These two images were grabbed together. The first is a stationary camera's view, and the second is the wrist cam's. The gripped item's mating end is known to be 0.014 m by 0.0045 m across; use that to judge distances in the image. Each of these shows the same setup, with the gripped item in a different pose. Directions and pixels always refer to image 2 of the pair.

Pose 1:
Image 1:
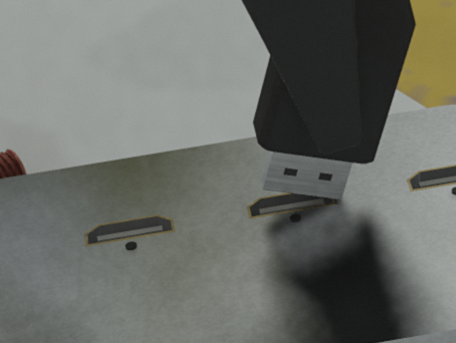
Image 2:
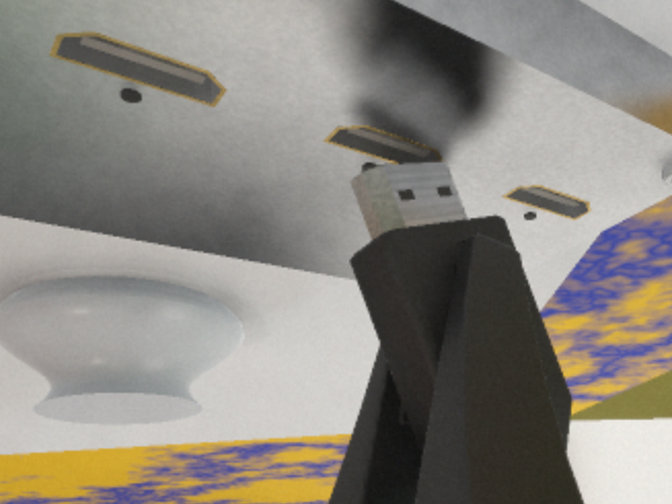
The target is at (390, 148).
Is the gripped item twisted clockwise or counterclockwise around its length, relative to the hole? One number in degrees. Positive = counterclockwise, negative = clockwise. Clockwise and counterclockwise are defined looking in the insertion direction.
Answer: 0

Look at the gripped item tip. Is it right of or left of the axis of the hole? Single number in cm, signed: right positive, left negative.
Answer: 0.16

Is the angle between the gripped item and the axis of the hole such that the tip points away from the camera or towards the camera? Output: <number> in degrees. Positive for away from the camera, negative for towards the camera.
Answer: -11

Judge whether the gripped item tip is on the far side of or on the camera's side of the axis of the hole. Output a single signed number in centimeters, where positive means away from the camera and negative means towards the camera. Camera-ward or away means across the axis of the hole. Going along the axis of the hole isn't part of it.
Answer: 0.10
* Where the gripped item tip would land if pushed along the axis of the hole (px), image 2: (403, 152)
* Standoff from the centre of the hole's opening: 0.24 cm

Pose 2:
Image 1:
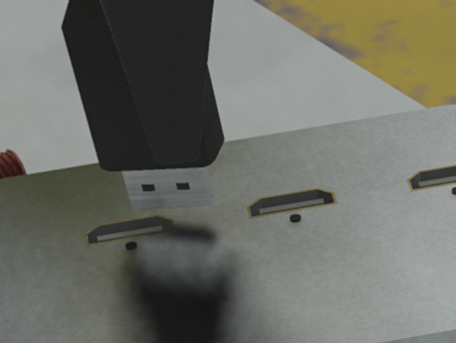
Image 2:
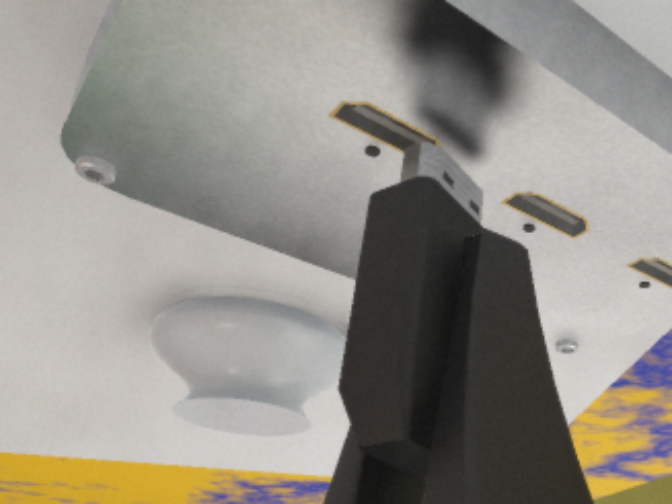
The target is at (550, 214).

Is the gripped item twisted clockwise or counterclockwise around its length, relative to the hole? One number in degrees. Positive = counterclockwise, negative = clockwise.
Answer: -20

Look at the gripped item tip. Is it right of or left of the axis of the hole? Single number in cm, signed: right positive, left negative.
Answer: -1.49

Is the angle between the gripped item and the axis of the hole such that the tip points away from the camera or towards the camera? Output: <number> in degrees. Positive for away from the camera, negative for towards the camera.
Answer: 6

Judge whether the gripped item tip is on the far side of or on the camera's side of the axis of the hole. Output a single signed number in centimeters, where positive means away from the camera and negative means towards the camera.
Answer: -1.29
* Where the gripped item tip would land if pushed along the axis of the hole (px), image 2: (451, 155)
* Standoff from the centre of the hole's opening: 0.31 cm

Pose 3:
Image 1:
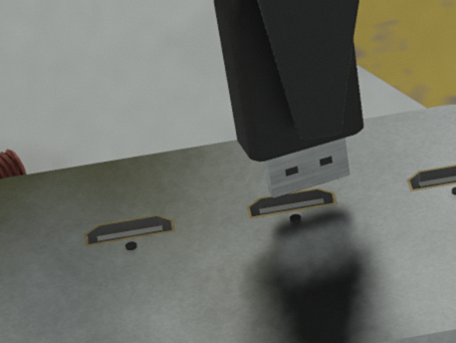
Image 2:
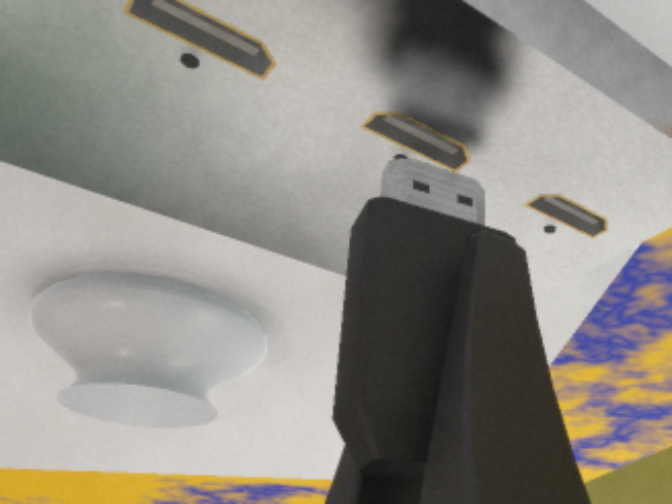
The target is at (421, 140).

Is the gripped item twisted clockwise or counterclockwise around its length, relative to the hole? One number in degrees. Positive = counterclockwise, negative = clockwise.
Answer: 12

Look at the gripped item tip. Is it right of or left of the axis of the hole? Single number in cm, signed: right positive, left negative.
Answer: 0.24

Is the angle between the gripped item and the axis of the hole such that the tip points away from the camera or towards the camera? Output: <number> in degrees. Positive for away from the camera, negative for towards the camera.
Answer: 2

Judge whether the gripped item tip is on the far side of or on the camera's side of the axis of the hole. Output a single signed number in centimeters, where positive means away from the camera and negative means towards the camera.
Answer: 0.22
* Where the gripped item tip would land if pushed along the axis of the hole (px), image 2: (438, 152)
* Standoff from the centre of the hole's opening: 0.41 cm
